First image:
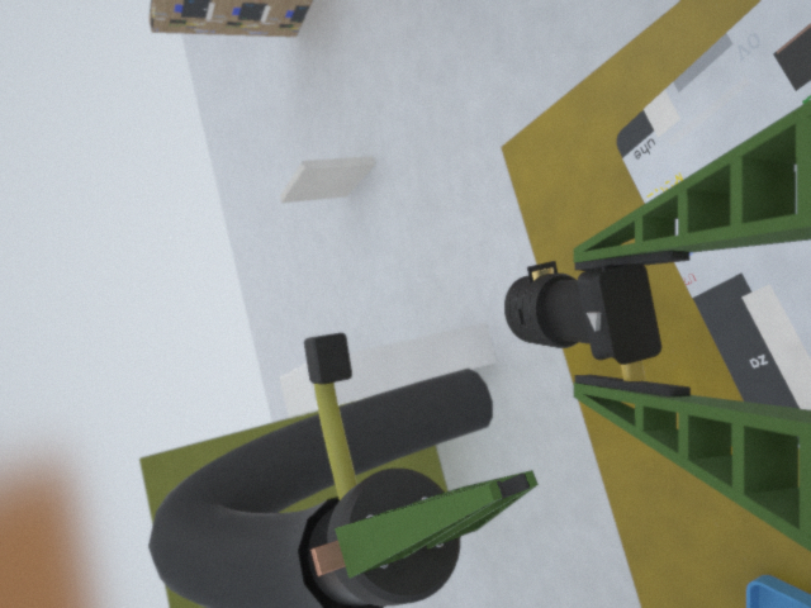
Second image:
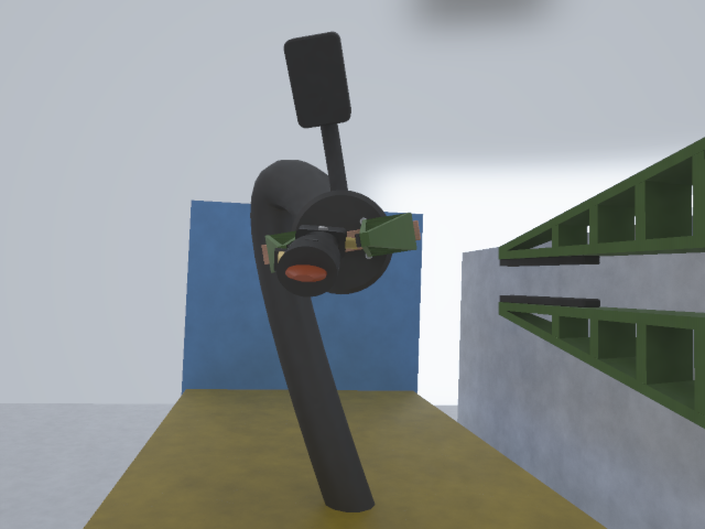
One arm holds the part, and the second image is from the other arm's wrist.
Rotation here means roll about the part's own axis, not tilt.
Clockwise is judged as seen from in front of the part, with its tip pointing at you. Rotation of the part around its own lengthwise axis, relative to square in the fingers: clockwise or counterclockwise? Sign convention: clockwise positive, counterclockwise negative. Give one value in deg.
13.3
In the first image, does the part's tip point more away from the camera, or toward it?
Away
